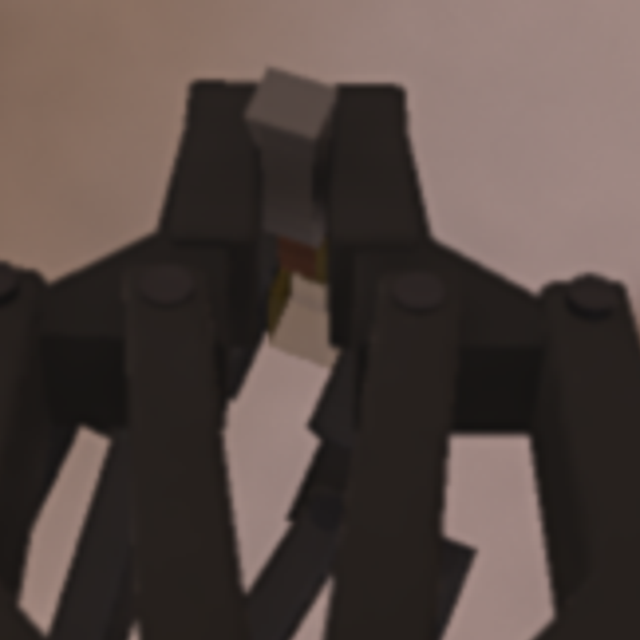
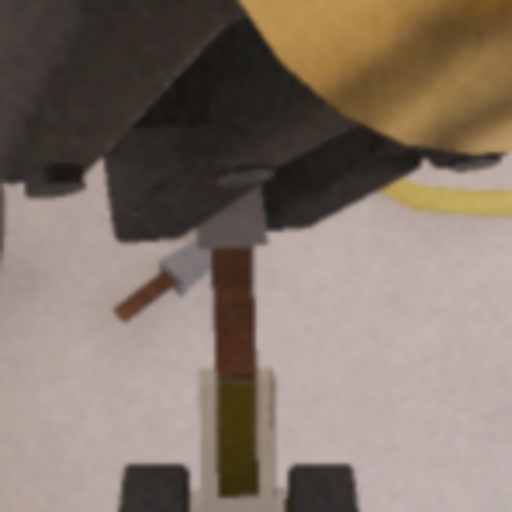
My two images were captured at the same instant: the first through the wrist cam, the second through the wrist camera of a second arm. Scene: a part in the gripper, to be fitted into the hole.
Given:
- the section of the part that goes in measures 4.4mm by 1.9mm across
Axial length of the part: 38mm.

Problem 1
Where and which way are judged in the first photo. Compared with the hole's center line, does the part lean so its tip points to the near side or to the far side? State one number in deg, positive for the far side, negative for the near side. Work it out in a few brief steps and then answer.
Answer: Tip at [300, 268]
30 mm back along its center line: [293, 143]
If it were straight, that would be at [304, 138]
The difference has a component of 5.2 px to the near side
At about 8.66 px/mm, that's 5.2 / 8.66 = 0.6 mm
Its rear end leans asin(0.6 / 30) = 1° that way, so its tip points to the far side
=> 1
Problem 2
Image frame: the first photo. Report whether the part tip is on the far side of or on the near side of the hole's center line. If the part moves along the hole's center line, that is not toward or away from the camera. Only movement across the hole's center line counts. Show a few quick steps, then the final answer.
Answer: The first photo: tip at [300, 268], hole at [324, 228]
The second photo: tip at [236, 373], hole at [236, 375]
Let g be the gap along the axis, d the offset away from the first photo's camera, and s the offset to the right in the first photo
s ≈ -2.6 mm
In the first photo it looks -4.9 mm out along the axis: 0.46 g + 0.89 d + 0.01 s = -4.9
In the second photo it looks 0.2 mm out along the axis: 0.96 g + 0.26 d + 0.1 s = 0.2
Solving: g = 2.3 mm, d = -6.7 mm
=> Near side
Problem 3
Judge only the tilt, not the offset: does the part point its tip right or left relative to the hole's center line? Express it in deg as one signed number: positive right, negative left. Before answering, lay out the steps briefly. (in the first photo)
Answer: Tip at [300, 268]
30 mm back along its center line: [293, 143]
If it were straight, that would be at [304, 138]
The difference has a component of 10.2 px left
At about 10.08 px/mm, that's 10.2 / 10.08 = 1.0 mm
Its rear end leans asin(1.0 / 30) = 2° that way, so its tip points right
=> 2
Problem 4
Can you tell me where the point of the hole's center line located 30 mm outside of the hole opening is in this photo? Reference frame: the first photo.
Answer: [332, 95]
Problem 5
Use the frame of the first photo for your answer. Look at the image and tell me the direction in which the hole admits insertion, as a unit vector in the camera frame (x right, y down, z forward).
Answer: [-0.03, 0.60, 0.80]
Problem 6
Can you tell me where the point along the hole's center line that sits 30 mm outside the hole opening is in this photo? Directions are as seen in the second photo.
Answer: [233, 103]
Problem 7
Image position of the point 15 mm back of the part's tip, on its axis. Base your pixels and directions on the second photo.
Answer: [230, 233]
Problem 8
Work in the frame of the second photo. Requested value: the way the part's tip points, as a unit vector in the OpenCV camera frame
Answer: [0.03, 0.95, 0.30]
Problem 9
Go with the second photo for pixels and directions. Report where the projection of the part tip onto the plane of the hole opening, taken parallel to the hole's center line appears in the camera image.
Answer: [236, 393]
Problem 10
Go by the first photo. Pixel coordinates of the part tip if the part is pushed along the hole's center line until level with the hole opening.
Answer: [300, 276]
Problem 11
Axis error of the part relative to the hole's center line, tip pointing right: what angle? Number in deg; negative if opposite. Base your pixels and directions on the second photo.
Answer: 1
